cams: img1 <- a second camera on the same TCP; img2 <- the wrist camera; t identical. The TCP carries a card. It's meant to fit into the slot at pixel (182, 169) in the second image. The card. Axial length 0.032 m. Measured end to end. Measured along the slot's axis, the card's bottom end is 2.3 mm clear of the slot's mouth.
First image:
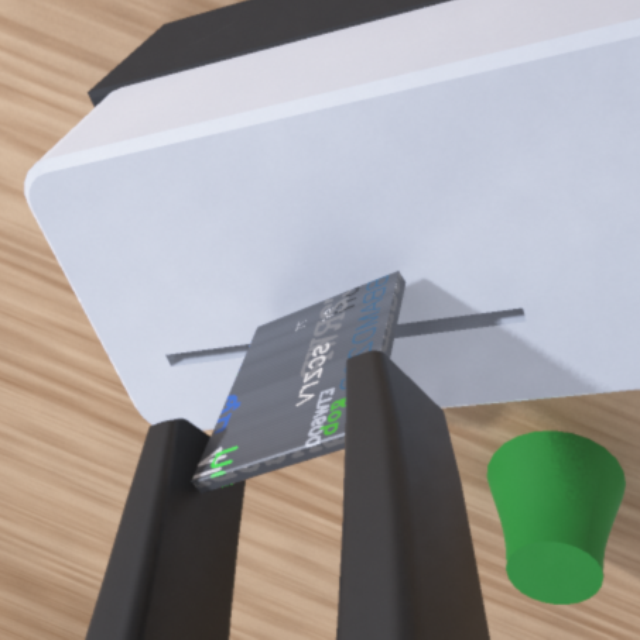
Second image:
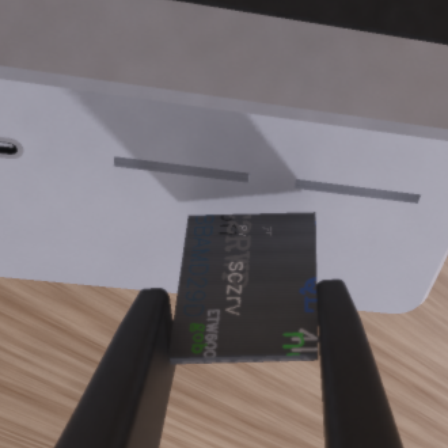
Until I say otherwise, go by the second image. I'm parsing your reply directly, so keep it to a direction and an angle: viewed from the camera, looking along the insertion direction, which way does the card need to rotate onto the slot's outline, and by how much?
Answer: clockwise 13°
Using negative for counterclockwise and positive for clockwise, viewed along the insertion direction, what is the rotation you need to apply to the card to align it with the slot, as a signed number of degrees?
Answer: +13°
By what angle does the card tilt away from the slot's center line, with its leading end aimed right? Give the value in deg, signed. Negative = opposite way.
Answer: 2
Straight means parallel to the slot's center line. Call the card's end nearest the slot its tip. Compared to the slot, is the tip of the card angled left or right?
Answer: Right.
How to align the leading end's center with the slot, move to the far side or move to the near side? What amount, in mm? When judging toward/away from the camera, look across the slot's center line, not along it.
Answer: near side, 8.7 mm
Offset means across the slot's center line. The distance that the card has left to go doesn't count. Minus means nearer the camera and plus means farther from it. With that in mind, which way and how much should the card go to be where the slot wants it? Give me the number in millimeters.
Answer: -8.7 mm
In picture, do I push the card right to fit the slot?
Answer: No
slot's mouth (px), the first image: [439, 325]
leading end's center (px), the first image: [329, 304]
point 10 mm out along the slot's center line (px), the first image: [430, 369]
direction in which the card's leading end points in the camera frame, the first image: [0.21, -0.52, 0.83]
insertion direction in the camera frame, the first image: [0.24, -0.53, 0.81]
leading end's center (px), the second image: [252, 216]
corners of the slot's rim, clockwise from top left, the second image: [114, 156], [250, 173], [248, 182], [113, 166]
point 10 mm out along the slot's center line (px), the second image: [178, 209]
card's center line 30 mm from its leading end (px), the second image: [244, 349]
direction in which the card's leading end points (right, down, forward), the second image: [-0.02, -0.71, 0.70]
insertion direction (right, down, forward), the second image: [-0.05, -0.71, 0.70]
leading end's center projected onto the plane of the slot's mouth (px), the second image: [252, 208]
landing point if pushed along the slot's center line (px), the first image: [332, 295]
